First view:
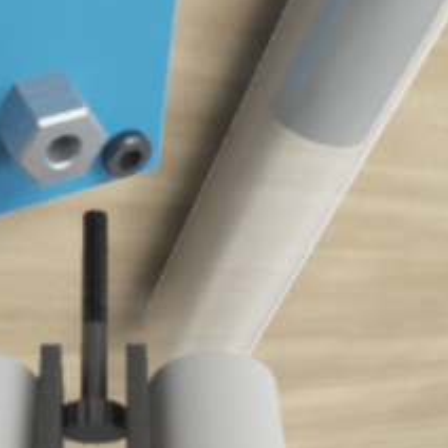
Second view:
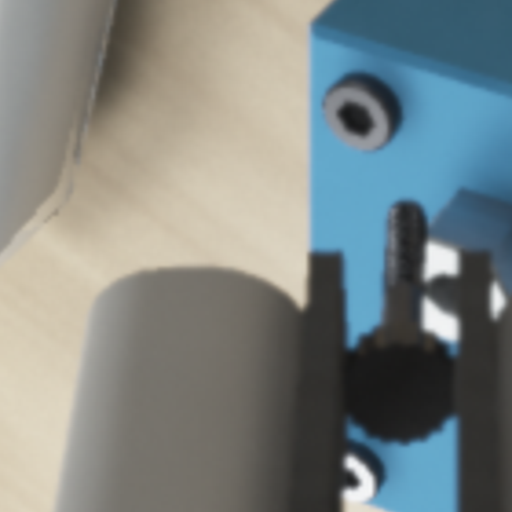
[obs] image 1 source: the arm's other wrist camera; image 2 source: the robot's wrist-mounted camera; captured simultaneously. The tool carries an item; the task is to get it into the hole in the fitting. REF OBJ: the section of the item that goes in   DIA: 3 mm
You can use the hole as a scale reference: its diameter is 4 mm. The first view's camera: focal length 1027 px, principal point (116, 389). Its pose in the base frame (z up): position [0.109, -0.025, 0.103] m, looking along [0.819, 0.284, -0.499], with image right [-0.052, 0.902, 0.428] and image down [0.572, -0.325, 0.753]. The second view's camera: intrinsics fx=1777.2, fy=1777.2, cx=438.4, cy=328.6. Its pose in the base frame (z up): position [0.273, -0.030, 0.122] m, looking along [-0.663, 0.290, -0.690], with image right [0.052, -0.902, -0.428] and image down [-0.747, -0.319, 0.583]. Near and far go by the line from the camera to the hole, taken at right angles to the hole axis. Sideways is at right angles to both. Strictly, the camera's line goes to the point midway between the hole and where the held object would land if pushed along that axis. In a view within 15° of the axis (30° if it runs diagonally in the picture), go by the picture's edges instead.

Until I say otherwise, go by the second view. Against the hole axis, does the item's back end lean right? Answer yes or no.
yes

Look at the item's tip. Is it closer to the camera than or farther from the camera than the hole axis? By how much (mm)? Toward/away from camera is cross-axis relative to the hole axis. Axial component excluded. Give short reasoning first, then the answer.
The second view: leading end at (407, 216), hole at (451, 295)
The first view: leading end at (95, 214), hole at (63, 151)
Let g be the gap along the axis, d the offset away from the second view's camera, and s the offset to the right in the second view
s ≈ -6.2 mm
In the second view it looks -2.7 mm out along the axis: 0.71 g + 0.7 d + 0.02 s = -2.7
In the first view it looks 7.8 mm out along the axis: 0.74 g - 0.43 d - 0.52 s = 7.8
Solving: g = 2.5 mm, d = -6.3 mm
Answer: closer, 6.3 mm

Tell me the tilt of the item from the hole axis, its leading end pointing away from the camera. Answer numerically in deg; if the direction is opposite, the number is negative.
24
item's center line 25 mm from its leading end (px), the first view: (93, 423)
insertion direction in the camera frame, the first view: [-0.43, -0.75, 0.50]
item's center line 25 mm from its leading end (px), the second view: (400, 384)
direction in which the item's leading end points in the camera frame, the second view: [0.00, -0.46, 0.89]
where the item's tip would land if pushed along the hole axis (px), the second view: (422, 197)
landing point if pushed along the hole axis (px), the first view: (86, 200)
